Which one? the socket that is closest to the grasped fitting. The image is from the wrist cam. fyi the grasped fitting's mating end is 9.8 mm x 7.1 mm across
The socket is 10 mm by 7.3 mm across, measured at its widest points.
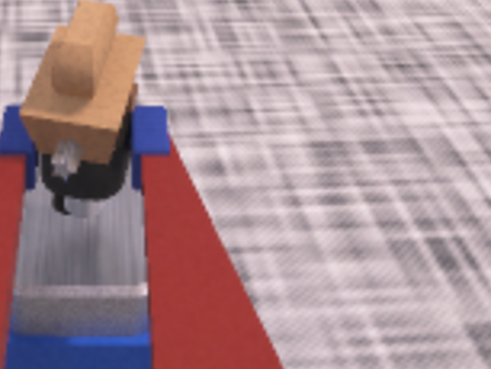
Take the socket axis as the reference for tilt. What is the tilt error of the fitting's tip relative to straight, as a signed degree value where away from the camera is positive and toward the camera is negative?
+10°

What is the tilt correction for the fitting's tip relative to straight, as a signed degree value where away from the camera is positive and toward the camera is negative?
-10°

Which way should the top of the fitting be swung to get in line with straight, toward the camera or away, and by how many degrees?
Away from the camera, 10°

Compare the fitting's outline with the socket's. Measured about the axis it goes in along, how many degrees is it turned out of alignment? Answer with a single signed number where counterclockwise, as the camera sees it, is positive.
-13 degrees

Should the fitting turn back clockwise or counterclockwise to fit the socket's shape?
counterclockwise

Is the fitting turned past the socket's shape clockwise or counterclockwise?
clockwise

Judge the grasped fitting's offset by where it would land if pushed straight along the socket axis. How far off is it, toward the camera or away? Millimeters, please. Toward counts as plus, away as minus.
+8.4 mm

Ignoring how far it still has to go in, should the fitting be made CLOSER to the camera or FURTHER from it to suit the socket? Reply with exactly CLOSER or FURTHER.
FURTHER

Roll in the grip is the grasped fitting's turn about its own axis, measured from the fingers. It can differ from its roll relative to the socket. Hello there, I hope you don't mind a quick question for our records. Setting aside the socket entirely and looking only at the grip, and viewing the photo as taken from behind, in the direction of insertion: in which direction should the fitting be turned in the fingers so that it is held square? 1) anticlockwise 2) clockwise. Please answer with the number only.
1

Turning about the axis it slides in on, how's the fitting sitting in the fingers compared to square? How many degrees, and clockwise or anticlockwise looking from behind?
13 degrees clockwise

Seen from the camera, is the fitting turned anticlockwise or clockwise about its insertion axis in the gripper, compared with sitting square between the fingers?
Clockwise

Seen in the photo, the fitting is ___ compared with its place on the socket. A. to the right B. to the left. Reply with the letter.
A
